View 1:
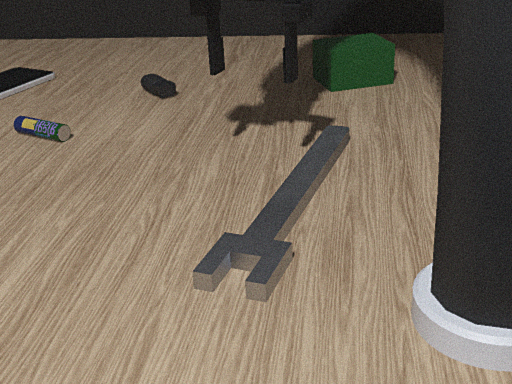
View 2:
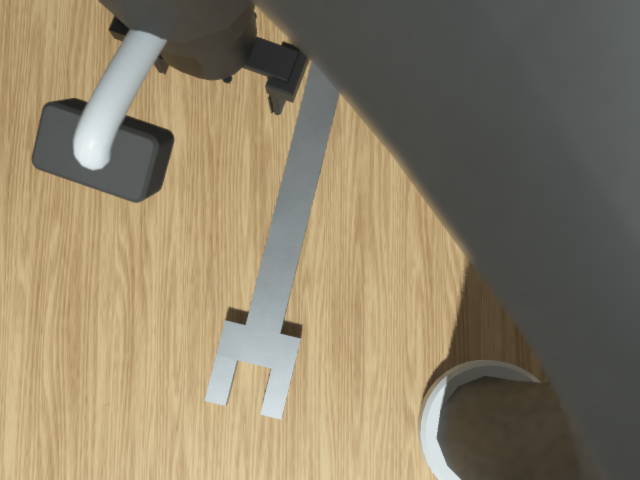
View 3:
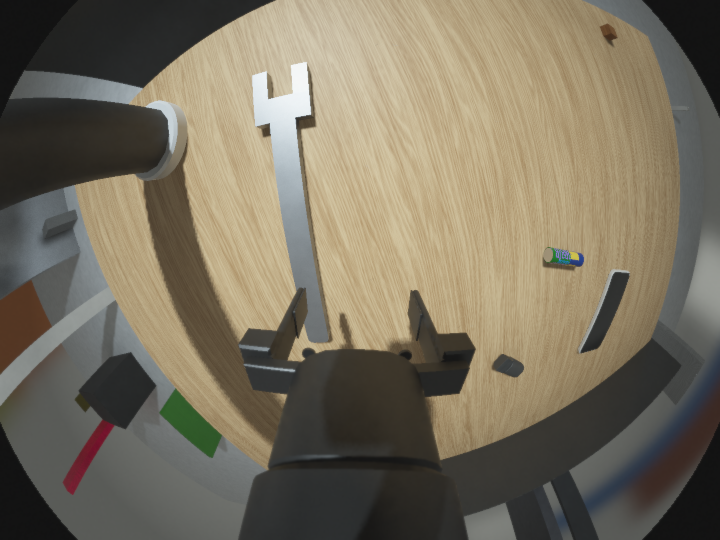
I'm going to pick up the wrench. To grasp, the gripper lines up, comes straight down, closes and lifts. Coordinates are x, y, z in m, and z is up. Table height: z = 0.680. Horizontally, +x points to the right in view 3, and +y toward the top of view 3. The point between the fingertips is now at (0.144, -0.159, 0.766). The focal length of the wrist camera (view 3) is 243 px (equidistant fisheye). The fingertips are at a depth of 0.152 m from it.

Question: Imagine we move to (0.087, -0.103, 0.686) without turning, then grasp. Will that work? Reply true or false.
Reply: true

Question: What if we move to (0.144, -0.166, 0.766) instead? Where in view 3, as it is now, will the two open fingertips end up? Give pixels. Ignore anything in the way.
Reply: (308, 310) and (407, 312)

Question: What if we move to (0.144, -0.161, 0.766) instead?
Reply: (307, 303) and (408, 305)

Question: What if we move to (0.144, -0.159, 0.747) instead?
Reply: (312, 287) and (404, 289)
